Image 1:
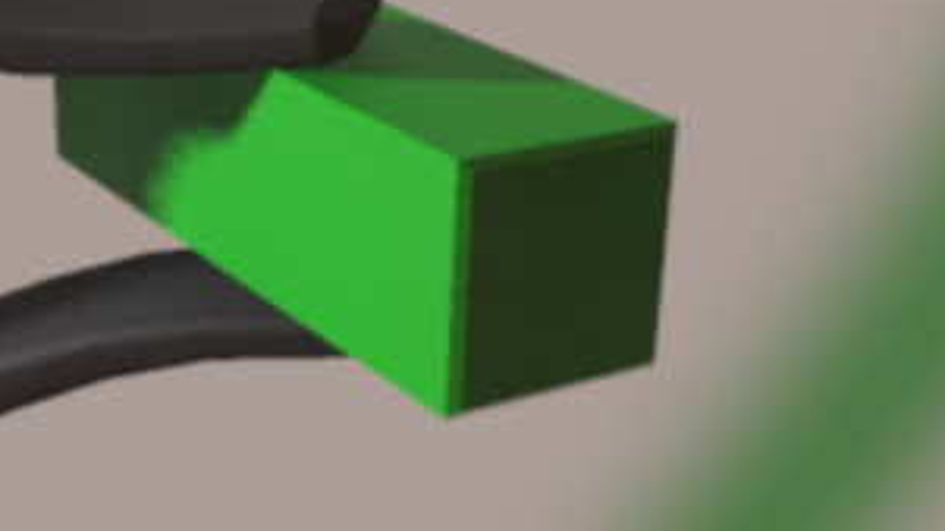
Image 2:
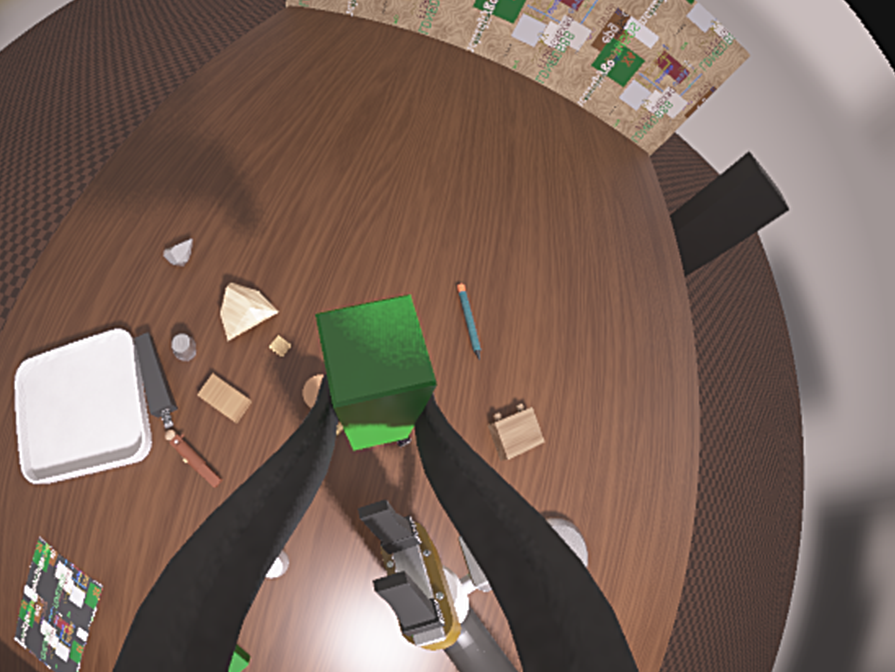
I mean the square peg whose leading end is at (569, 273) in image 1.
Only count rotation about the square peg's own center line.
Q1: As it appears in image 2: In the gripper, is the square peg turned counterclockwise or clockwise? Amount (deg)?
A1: Counterclockwise, 13.1°
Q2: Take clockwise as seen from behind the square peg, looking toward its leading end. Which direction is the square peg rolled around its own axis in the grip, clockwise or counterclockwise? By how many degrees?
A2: Counterclockwise, 13.1°
